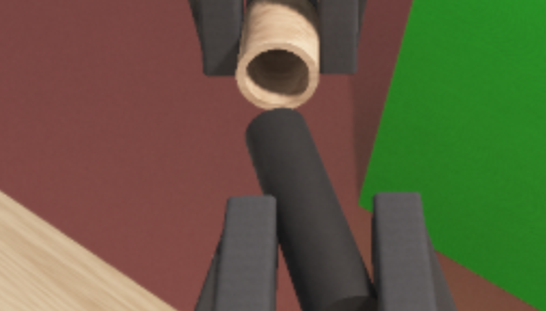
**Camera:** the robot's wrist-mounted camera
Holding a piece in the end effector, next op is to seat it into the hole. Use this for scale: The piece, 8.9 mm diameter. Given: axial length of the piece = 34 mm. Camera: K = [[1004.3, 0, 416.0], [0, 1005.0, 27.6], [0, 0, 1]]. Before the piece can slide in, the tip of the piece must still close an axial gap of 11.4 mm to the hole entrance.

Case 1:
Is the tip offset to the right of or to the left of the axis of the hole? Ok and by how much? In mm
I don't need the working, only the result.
0 mm
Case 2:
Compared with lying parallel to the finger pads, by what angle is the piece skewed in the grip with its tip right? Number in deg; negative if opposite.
-15.5
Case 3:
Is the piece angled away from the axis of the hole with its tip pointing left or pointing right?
left
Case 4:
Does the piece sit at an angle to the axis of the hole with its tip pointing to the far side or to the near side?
near side
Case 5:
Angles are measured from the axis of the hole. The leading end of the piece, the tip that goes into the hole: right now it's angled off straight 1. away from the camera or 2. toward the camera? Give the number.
2
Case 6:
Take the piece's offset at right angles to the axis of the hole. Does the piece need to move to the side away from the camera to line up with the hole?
No
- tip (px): (275, 132)
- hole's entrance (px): (277, 76)
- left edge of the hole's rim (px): (244, 74)
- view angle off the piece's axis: 42.7°
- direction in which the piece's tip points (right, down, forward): [-0.34, -0.56, 0.76]
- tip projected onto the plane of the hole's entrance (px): (278, 88)
